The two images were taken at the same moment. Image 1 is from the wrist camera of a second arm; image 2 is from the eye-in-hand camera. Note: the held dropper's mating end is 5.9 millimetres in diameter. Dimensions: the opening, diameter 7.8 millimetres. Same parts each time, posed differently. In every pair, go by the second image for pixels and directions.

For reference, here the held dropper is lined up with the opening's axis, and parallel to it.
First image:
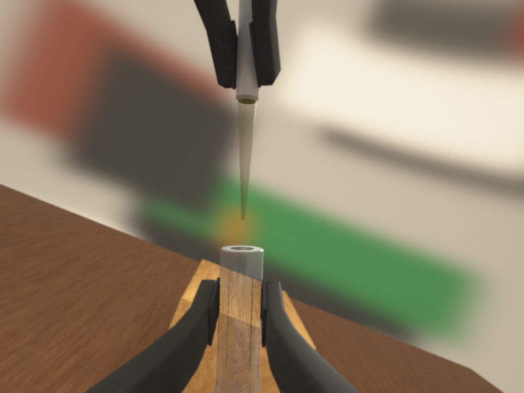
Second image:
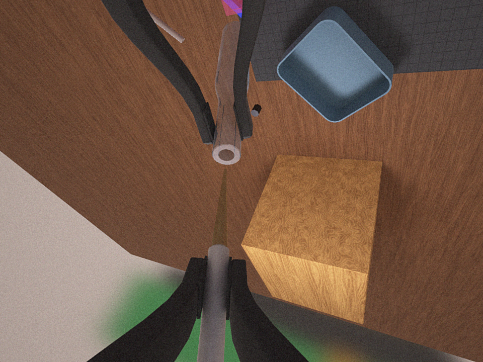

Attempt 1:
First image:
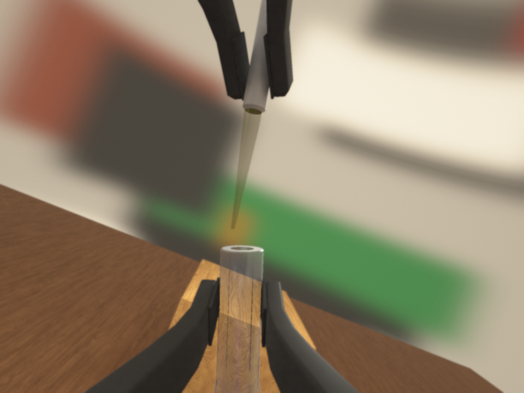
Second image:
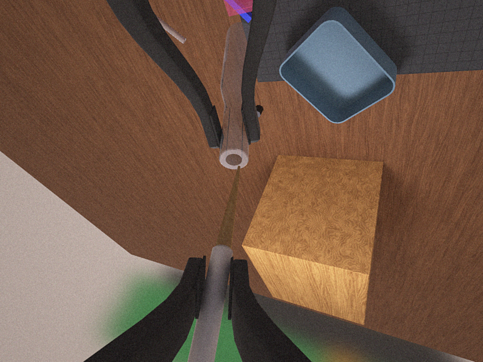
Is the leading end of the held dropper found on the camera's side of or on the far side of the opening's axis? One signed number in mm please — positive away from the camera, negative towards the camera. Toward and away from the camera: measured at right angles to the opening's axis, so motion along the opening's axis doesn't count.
-2.5

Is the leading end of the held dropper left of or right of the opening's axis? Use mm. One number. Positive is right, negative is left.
+2.6

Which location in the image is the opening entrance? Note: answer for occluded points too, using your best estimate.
(233, 159)

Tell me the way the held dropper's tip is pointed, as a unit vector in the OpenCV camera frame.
[0.15, -0.80, 0.59]

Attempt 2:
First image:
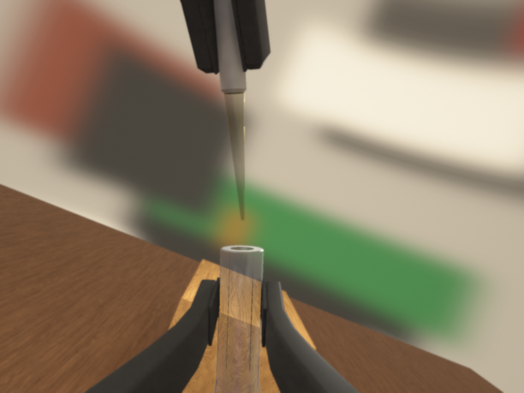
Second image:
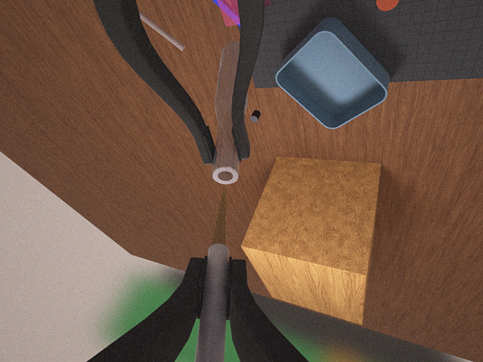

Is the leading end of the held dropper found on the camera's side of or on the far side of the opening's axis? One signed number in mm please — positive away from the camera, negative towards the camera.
-0.7

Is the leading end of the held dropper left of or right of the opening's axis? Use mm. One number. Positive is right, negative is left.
-0.1

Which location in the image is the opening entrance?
(225, 176)

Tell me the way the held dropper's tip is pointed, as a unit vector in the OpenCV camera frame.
[0.00, -0.55, 0.84]

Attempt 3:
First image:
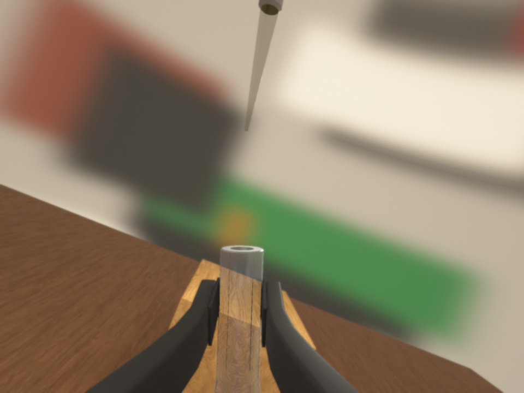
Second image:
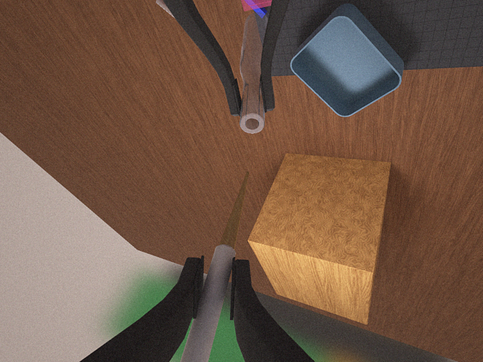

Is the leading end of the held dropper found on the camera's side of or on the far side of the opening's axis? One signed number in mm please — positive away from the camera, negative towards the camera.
-2.6

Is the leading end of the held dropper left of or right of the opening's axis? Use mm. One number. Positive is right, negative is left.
-0.8

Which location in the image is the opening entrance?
(252, 124)

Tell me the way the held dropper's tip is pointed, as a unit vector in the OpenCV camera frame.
[0.22, -0.74, 0.63]

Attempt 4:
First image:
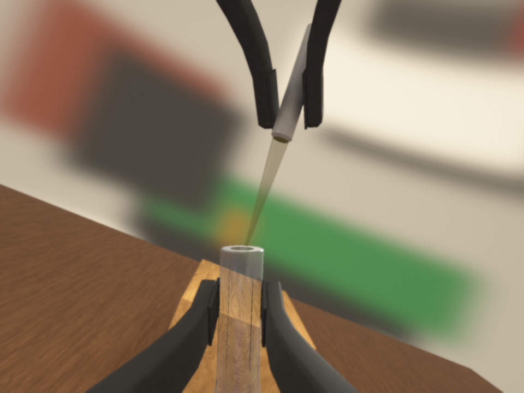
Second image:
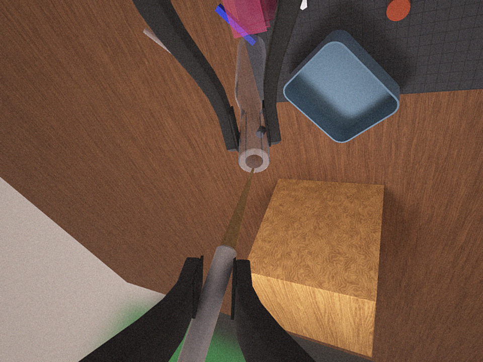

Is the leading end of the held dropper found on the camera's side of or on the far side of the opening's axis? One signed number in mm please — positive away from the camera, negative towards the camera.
+4.0

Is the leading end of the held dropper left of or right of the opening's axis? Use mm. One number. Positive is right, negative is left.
-0.5

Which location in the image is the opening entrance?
(254, 161)

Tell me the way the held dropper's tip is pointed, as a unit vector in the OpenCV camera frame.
[0.27, -0.77, 0.57]
